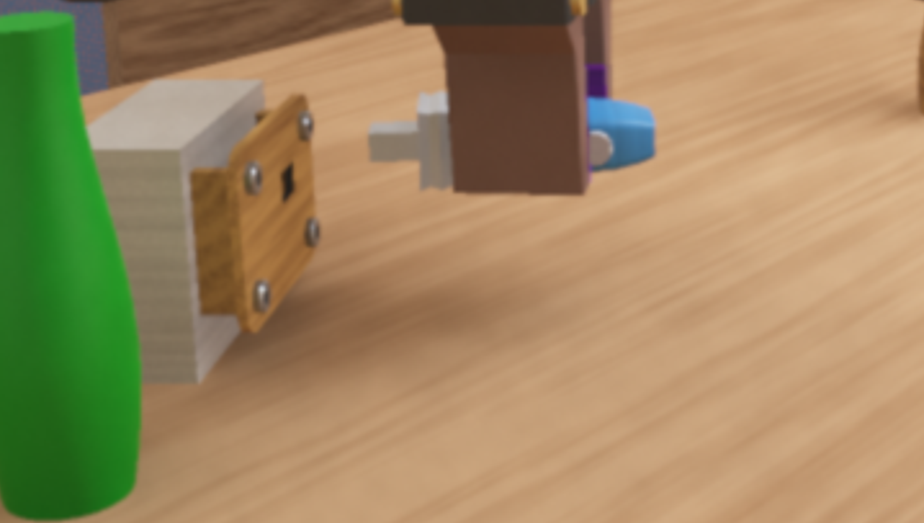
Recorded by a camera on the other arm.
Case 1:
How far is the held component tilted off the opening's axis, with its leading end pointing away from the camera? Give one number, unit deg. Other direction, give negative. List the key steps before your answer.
If it were straight, the held component would be seen about 76° from end-on
It's seen about 86° from end-on
Its tail end leans 86 - 76 = 10° farther from the camera, so its leading end points closer to the camera
So: -10
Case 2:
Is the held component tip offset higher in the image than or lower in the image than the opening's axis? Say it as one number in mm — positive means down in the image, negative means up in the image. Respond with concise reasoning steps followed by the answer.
Leading end at [370, 142], opening at [287, 182]
Gap along the axis ≈ 14.7 mm
Pushed straight in, it lands at [285, 142]
Its miss has a component of 40.3 px up in the image
Scale that way ≈ 5.92 px/mm
Offset = 40.3 / 5.92 = 6.8 mm
So: -6.8
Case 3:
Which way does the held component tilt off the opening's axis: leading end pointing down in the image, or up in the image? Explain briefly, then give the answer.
Leading end at [370, 142]
30 mm back along its center line: [547, 136]
If it were straight, that would be at [546, 142]
The difference has a component of 6.7 px up in the image
At about 6.0 px/mm, that's 6.7 / 6.0 = 1.1 mm
Its tail end leans asin(1.1 / 30) = 2° that way, so its leading end points down in the image
So: down
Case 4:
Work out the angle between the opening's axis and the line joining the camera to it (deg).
74°
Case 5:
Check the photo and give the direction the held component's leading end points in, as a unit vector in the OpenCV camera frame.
[-1.00, 0.03, -0.02]
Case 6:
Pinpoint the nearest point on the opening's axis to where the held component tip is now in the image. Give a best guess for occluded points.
[372, 182]
